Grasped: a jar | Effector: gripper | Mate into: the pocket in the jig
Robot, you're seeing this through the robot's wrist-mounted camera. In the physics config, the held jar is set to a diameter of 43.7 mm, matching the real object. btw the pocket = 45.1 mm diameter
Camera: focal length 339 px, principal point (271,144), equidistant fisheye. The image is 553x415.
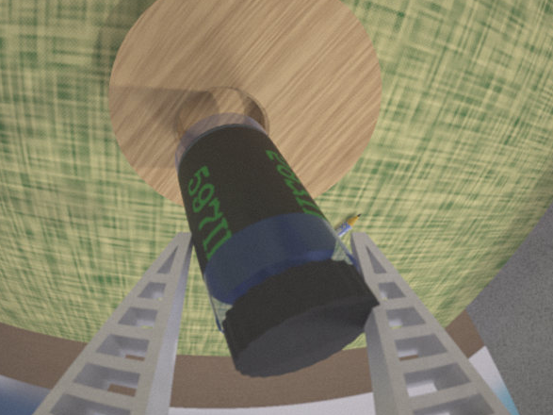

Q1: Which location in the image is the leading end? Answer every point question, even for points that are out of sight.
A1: (222,154)
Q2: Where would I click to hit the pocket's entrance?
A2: (221,131)
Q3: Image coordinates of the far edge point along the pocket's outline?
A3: (222,168)
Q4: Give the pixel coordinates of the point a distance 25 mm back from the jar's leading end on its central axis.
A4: (237,188)
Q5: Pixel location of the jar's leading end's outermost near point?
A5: (221,115)
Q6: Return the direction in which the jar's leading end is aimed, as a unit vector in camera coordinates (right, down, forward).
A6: [-0.35, -0.50, 0.79]
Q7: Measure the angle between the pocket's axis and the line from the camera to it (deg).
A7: 30
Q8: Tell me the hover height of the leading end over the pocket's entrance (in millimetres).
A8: 20.7
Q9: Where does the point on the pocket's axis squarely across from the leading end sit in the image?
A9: (222,154)
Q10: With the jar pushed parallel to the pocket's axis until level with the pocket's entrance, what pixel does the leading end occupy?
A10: (221,131)
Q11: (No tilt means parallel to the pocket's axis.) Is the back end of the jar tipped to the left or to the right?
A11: right
